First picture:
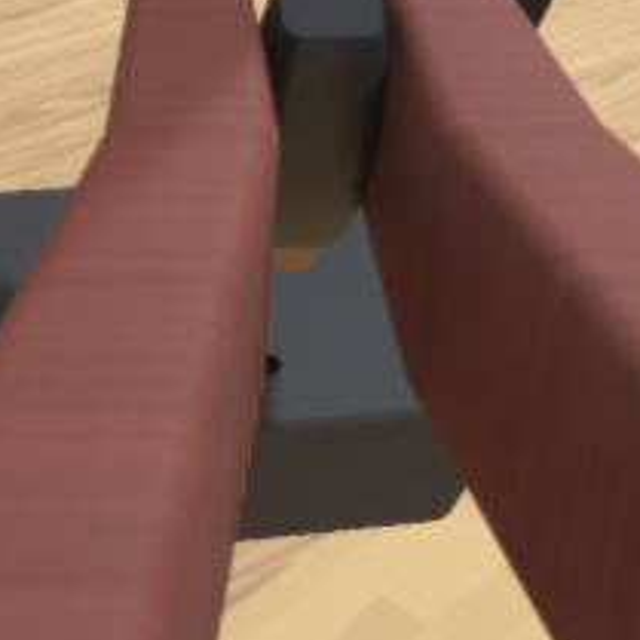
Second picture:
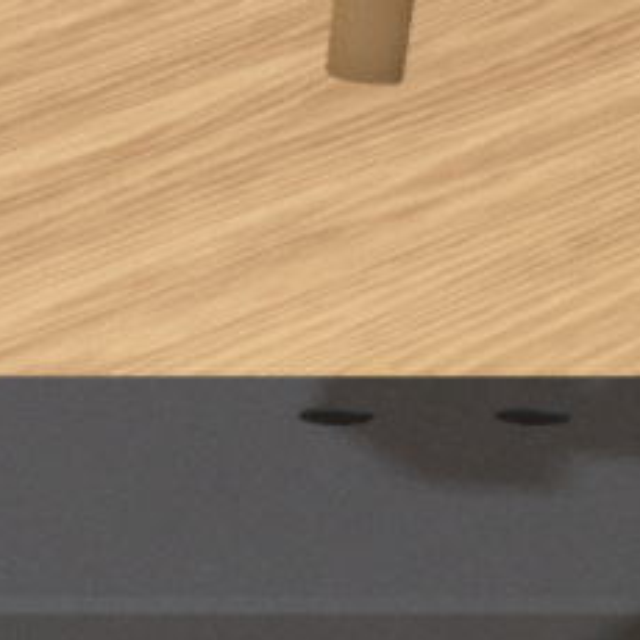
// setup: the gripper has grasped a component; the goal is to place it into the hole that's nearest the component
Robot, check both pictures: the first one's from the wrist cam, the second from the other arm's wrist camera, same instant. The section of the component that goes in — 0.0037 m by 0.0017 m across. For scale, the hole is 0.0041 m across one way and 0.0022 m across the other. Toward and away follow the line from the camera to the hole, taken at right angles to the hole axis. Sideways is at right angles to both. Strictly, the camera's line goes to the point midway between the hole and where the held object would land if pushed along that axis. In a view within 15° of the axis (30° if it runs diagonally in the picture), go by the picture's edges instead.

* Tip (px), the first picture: (287,261)
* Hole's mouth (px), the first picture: (255,364)
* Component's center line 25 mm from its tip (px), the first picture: (325,31)
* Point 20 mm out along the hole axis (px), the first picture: (304,227)
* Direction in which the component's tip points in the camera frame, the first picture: [0.00, 0.64, 0.77]
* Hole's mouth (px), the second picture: (336,416)
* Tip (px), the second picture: (363,78)
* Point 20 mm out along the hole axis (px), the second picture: (349,17)
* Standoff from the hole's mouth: 17 mm
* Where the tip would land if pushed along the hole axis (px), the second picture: (351,408)
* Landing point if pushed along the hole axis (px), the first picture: (247,375)
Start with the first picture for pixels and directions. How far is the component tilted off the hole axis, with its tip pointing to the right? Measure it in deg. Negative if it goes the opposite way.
5
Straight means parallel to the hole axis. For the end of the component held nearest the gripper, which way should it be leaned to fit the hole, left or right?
right
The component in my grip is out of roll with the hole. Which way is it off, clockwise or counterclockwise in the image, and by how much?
Clockwise, by 8°.
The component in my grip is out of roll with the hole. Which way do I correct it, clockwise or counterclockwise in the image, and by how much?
Counterclockwise, by 8°.
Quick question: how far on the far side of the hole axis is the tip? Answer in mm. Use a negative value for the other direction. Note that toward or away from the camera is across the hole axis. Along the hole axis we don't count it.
-1
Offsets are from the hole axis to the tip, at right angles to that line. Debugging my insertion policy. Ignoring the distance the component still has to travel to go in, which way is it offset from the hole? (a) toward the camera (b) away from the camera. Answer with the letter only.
a
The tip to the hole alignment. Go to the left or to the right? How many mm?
0 mm
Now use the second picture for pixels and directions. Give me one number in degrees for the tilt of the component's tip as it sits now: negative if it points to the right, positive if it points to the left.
+5°
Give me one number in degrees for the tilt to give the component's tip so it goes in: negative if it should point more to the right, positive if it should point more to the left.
-5°
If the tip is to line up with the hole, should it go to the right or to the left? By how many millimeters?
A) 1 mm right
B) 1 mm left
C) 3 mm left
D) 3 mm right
B
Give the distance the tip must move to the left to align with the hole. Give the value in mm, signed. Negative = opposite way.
1
